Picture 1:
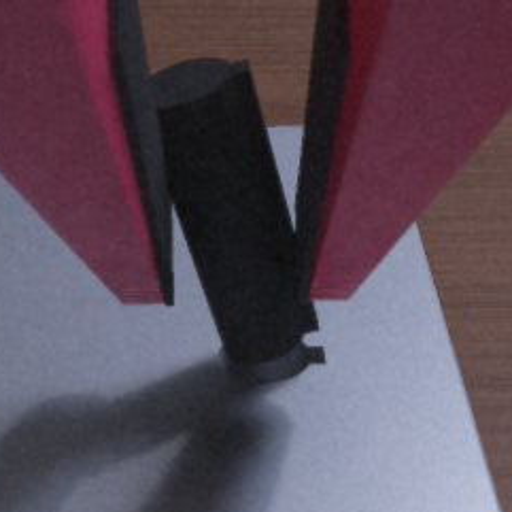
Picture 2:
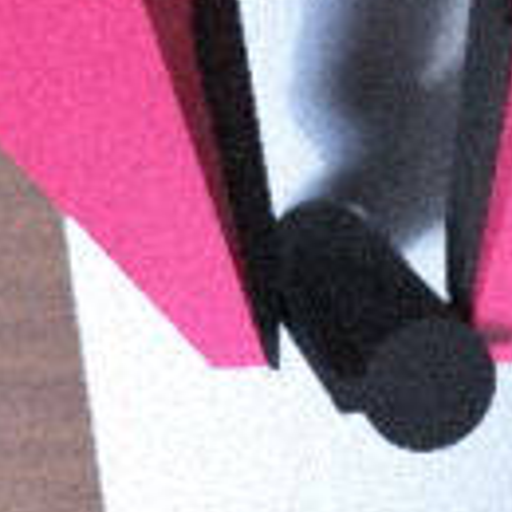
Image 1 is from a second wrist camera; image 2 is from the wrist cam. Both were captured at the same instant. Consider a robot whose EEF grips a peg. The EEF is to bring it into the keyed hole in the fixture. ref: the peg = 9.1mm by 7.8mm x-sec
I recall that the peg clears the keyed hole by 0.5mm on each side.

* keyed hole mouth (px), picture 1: [264, 355]
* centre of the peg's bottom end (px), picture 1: [264, 337]
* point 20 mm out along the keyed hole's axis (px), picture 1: [264, 151]
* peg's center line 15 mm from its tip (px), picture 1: [219, 193]
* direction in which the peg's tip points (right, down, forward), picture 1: [0.24, 0.68, 0.69]
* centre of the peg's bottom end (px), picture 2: [325, 260]
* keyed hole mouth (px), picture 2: [326, 259]
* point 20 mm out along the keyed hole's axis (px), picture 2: [320, 377]
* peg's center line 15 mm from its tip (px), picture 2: [383, 330]
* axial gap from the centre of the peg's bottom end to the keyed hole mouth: 2.6 mm
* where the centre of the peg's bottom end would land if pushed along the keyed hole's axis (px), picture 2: [326, 247]
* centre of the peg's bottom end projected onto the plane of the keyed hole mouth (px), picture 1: [264, 361]

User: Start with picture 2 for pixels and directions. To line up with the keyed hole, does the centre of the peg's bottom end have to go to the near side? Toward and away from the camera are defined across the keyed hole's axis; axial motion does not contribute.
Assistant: no

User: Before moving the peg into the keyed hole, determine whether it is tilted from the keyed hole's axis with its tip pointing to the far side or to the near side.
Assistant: far side

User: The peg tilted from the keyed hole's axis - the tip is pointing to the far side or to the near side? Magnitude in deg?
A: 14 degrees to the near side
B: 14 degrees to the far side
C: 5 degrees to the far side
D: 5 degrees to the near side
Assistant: C

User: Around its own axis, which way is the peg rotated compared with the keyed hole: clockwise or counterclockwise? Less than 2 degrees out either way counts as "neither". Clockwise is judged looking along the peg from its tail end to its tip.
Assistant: neither
